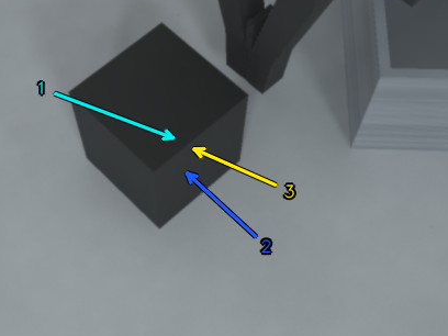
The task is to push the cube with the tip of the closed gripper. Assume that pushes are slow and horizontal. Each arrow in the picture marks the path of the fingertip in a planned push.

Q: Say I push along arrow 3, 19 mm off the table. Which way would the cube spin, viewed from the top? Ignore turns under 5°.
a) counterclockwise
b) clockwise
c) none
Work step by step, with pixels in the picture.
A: The push goes from (275, 184) to (194, 149).
In the picture, it goes mostly left.
The center of mass is at (160, 129). Projected to the push's height, it's at (161, 135).
The push's line passes through the center of mass.
Pushing left, through the center of mass, slides it with almost no turn.
Answer: c
